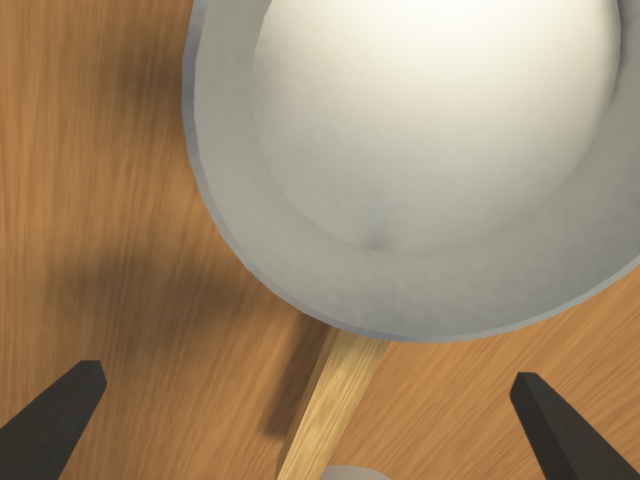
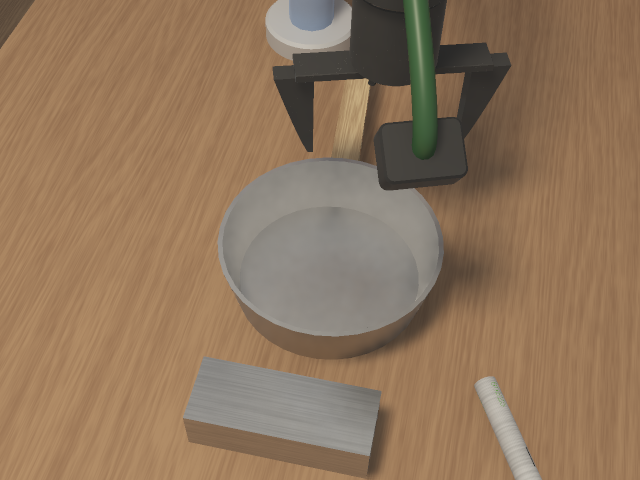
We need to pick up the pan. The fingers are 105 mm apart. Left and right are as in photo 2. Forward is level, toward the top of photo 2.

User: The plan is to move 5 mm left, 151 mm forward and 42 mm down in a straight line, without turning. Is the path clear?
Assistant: Yes.
